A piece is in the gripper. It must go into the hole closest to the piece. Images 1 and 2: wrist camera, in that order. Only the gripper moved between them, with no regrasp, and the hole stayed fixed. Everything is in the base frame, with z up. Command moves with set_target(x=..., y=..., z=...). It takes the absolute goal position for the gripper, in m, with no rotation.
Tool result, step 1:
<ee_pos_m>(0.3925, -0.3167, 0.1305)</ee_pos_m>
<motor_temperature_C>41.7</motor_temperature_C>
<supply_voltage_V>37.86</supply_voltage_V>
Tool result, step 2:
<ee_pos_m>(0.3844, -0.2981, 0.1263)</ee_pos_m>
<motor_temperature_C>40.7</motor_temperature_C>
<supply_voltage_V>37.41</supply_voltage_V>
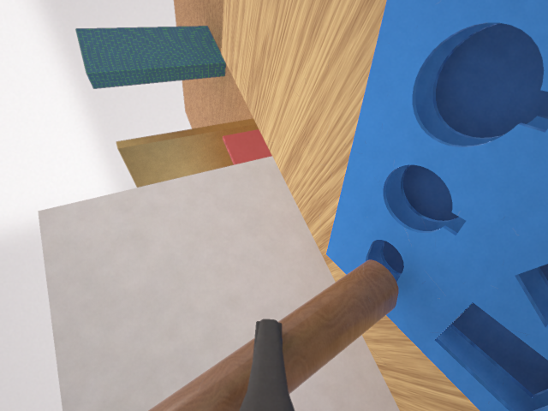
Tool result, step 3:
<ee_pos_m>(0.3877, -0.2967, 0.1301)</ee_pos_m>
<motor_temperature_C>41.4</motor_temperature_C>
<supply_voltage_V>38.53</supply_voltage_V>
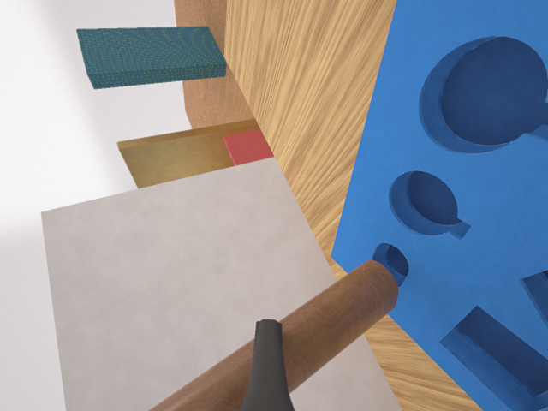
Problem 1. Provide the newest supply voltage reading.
38.53 V

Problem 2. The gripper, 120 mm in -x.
set_target(x=0.2677, y=-0.2967, z=0.1301)
